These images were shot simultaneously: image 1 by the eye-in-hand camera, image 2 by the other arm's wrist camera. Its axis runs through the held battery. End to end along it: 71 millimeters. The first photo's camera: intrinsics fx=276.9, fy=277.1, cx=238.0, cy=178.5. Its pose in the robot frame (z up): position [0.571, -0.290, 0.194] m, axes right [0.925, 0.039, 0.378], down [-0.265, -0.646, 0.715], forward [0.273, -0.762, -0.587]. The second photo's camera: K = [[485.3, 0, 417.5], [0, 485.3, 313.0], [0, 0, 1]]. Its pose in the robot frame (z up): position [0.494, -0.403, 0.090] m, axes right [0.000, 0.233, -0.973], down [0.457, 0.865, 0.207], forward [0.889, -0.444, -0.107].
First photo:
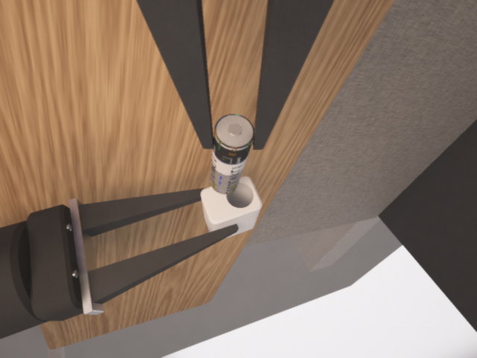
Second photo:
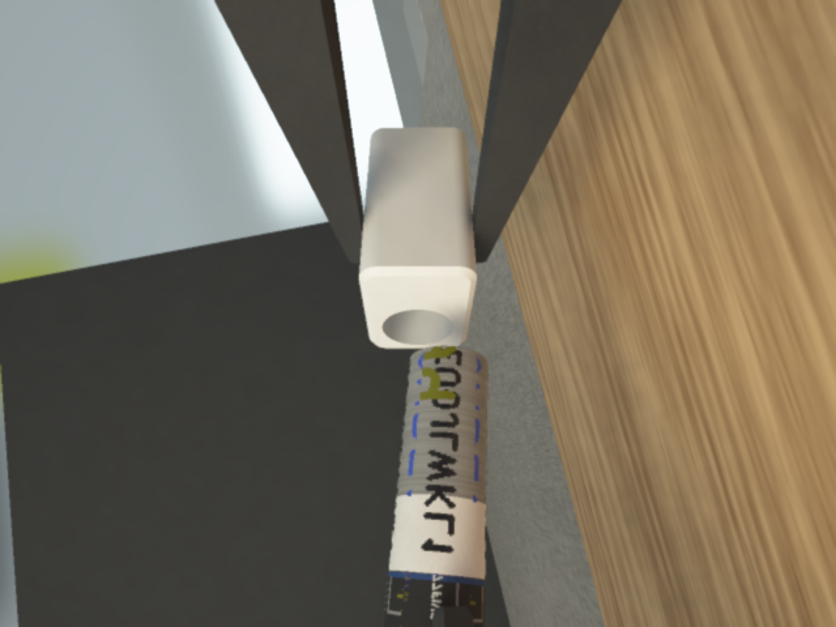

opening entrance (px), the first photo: [239, 195]
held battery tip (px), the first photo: [224, 181]
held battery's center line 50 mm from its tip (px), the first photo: [230, 149]
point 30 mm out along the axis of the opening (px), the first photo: [242, 178]
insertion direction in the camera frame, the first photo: [-0.06, 0.44, 0.90]
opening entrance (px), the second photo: [417, 328]
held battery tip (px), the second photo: [448, 361]
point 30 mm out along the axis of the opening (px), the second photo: [417, 423]
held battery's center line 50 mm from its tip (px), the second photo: [436, 570]
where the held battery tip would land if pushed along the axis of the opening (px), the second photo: [446, 310]
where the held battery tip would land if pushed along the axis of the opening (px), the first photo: [224, 190]
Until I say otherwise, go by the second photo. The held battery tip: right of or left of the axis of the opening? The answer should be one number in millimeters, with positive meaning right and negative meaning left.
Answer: 8.7
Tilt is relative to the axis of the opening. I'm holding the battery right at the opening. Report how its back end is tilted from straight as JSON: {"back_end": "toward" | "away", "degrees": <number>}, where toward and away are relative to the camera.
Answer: {"back_end": "away", "degrees": 2}
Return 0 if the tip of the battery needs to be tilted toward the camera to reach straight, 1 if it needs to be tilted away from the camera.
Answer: 1
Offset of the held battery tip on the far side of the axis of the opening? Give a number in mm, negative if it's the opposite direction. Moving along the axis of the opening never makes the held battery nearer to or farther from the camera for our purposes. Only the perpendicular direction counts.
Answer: -10.0
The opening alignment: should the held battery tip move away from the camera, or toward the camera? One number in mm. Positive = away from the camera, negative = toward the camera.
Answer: 10.0
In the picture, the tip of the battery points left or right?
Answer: right
